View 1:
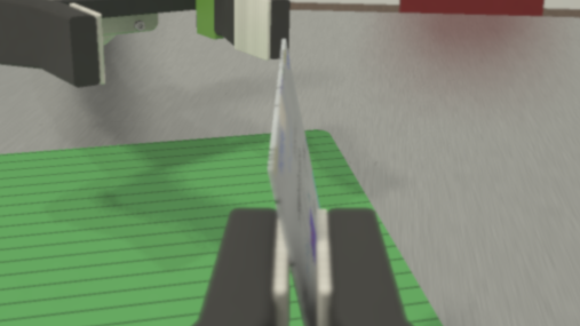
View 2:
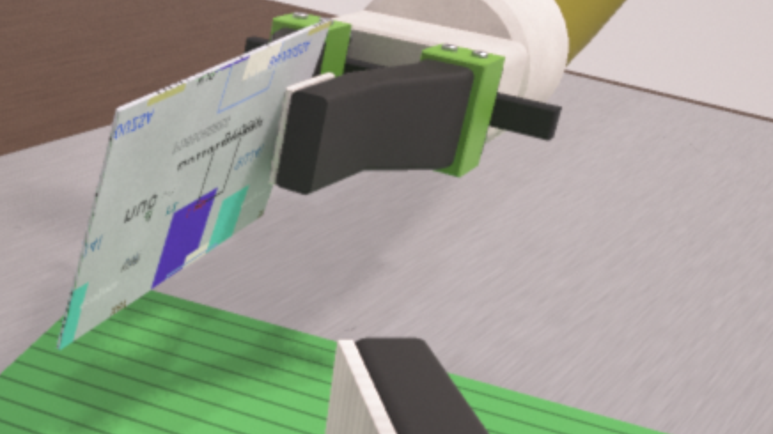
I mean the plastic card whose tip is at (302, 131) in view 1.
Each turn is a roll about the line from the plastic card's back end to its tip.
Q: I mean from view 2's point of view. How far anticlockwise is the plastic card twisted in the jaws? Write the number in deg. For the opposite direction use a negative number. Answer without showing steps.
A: -10.9

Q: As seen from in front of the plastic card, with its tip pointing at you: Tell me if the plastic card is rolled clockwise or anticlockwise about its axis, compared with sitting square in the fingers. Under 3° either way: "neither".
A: Clockwise

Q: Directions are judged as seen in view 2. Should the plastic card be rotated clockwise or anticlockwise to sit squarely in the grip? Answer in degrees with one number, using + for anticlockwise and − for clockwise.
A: 10.9
